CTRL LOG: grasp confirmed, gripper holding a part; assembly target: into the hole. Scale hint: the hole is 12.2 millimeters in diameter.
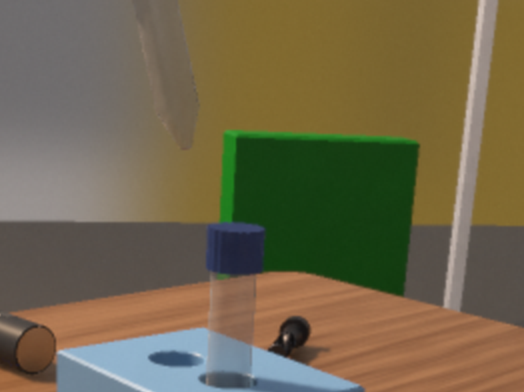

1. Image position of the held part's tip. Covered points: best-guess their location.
(186, 148)
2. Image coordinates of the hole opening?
(177, 358)
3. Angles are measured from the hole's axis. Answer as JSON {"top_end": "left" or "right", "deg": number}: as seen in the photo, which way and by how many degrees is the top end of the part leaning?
{"top_end": "left", "deg": 14}
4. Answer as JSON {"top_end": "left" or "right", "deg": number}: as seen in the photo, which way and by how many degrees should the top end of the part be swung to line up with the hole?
{"top_end": "right", "deg": 14}
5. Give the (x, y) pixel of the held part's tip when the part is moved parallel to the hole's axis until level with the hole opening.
(178, 352)
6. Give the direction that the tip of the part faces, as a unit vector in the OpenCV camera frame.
[0.20, 0.98, 0.04]
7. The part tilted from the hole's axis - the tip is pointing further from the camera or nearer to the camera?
Nearer
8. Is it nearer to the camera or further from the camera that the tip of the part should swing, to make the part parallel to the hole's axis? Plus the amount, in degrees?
19° further
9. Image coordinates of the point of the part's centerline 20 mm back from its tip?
(166, 55)
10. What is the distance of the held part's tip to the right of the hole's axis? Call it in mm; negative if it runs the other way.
0.3
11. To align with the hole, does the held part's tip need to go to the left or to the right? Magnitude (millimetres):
0.3 mm left
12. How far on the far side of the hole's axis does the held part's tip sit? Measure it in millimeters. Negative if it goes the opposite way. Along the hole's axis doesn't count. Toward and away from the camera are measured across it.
4.9
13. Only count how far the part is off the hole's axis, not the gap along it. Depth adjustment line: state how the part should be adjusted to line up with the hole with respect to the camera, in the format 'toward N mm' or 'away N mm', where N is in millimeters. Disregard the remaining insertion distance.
toward 4.9 mm
